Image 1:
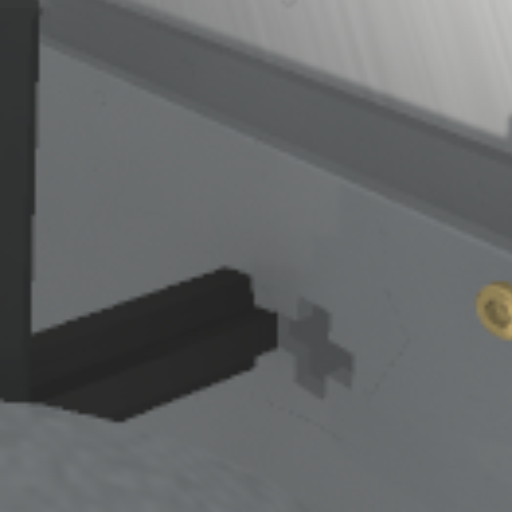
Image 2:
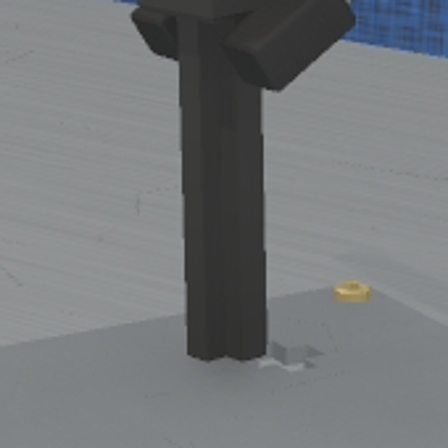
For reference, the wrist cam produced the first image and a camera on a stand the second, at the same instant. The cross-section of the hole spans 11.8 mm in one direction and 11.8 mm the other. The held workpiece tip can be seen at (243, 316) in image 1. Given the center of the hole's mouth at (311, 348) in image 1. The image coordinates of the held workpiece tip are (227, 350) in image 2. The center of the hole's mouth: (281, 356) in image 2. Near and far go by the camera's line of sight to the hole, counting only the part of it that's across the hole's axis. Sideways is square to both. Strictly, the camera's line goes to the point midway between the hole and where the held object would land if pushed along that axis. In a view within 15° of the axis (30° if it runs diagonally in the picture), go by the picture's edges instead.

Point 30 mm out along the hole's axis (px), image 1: (108, 449)
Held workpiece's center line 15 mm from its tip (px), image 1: (146, 352)
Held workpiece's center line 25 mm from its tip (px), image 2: (223, 179)
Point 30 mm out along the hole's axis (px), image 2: (287, 154)
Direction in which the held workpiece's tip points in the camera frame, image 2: [0.05, 0.97, 0.24]
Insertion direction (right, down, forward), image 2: [0.01, 0.96, 0.29]
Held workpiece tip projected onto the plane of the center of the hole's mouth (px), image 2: (227, 364)
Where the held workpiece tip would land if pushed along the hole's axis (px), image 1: (255, 310)

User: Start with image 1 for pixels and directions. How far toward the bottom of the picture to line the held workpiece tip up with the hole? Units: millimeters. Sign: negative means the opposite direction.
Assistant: +7

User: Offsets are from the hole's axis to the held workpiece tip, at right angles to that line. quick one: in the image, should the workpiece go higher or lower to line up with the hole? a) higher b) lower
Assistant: b

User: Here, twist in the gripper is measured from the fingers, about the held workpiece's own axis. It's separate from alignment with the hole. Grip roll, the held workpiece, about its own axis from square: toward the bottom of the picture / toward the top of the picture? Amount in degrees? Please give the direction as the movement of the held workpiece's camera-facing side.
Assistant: 10° up

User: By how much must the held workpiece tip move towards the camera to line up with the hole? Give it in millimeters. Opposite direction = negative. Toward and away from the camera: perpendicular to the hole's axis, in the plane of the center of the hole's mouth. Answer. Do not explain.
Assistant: +6

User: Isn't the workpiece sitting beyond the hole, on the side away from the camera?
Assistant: Yes

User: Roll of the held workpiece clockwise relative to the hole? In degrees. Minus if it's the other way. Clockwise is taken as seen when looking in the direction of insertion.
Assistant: -10

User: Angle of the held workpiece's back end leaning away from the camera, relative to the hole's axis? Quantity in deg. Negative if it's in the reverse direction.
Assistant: -2

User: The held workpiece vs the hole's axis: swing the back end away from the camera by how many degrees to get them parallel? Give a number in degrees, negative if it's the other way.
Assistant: +2

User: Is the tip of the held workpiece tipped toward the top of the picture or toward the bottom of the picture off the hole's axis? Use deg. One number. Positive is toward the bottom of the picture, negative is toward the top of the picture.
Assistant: +3

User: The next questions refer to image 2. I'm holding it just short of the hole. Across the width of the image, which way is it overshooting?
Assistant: To the left.

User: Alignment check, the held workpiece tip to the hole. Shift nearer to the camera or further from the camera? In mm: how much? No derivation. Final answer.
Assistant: 4 mm further

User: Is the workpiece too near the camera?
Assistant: Yes
